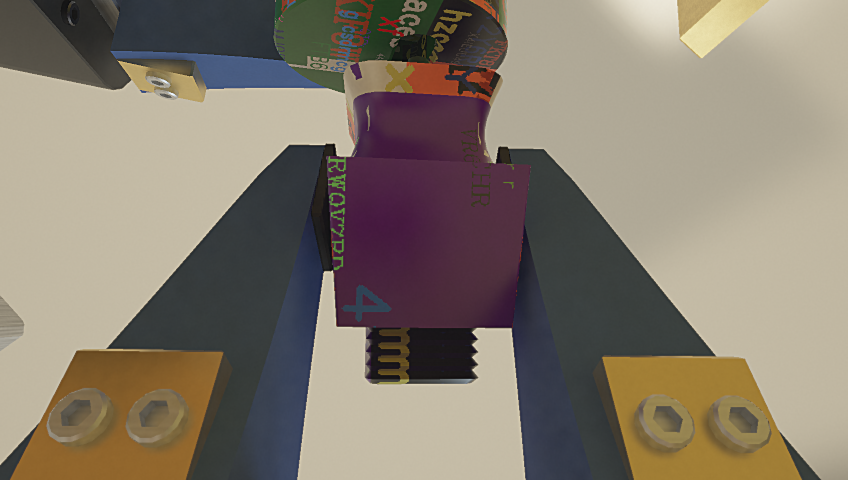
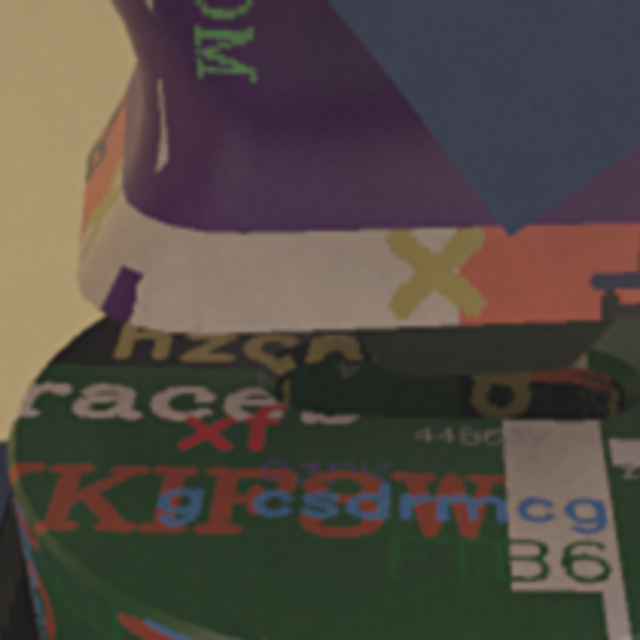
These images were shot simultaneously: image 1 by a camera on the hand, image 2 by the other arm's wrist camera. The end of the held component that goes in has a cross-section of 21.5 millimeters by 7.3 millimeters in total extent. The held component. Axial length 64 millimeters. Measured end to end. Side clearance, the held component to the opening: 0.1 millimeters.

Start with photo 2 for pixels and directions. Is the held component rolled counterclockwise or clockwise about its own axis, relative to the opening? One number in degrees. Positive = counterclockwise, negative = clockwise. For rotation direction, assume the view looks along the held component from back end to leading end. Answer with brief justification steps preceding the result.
Across its leading end, its midline runs from (380, 361) to (576, 353)
Matched to the opening, that would run from (379, 354) to (578, 360)
So it's rolled about 8° counterclockwise
=> 8

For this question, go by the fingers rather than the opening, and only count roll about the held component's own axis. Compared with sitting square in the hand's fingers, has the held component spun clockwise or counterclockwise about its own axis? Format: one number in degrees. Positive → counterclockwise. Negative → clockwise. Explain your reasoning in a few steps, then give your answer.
Across its leading end, its midline runs from (380, 361) to (576, 353)
Square in the fingers, that would run from (381, 366) to (574, 349)
So it's rolled about 6° clockwise
=> -6

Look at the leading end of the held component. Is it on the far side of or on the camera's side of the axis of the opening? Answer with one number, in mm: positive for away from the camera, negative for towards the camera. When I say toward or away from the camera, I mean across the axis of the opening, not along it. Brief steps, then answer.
Photo 2: leading end at (479, 357), opening at (452, 378)
Photo 1: leading end at (416, 69), opening at (410, 62)
Let g be the gap along the axis, d the offset away from photo 2's camera, and s the offset to the right in photo 2
s ≈ 1.6 mm
In photo 2 it looks 1.4 mm out along the axis: 0.87 g + 0.48 d = 1.4
In photo 1 it looks 1.3 mm across the axis (right is positive): 0.97 d - 0.25 s = 1.3
Solving: g = 0.6 mm, d = 1.8 mm
=> 1.8
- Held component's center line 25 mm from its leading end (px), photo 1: (414, 181)
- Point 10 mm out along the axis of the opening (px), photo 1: (409, 107)
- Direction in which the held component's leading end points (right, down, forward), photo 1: [0.01, -0.99, 0.13]
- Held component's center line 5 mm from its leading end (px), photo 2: (482, 281)
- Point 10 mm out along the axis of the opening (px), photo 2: (457, 221)
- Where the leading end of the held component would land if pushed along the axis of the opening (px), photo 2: (478, 365)
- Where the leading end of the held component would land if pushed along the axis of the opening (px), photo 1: (416, 67)

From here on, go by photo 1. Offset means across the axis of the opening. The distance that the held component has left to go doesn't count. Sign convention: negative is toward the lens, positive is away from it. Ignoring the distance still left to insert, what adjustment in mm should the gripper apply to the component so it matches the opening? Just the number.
-2.0

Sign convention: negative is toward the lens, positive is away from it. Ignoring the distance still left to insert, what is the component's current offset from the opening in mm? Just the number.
2.0
